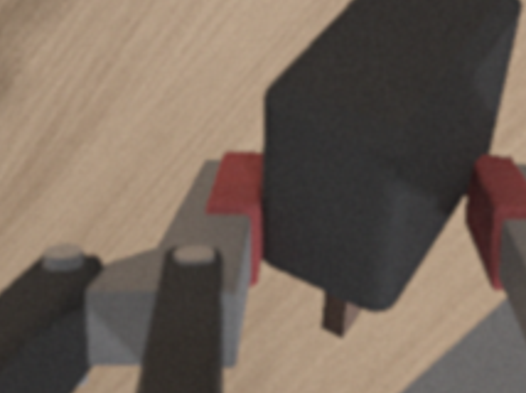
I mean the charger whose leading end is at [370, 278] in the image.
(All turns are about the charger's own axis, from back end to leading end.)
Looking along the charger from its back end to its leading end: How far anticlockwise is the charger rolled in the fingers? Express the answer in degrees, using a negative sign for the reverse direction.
-28

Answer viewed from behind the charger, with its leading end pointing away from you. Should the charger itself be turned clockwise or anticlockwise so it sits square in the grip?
Anticlockwise

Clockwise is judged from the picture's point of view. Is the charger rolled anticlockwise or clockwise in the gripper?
Clockwise

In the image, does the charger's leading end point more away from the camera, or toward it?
Away

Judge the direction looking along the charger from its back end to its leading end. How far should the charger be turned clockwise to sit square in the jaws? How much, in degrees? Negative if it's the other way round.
-28
